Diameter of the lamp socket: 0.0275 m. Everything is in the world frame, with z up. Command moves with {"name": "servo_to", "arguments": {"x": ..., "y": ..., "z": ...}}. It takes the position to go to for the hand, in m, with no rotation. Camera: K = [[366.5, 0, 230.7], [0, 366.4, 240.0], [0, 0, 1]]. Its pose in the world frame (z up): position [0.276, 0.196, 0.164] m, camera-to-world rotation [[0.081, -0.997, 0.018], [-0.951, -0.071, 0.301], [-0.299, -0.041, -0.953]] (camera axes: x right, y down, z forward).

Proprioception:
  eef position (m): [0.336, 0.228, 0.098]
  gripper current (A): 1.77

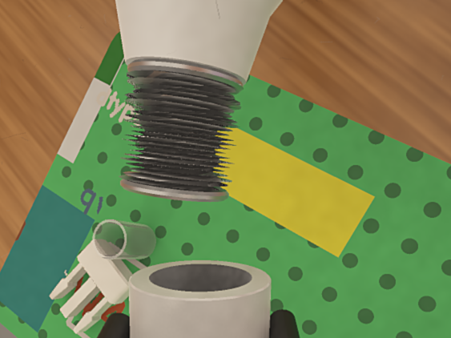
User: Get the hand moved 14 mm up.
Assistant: {"name": "servo_to", "arguments": {"x": 0.336, "y": 0.228, "z": 0.112}}
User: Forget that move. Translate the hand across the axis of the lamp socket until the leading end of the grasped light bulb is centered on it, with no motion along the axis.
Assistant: {"name": "servo_to", "arguments": {"x": 0.338, "y": 0.226, "z": 0.088}}
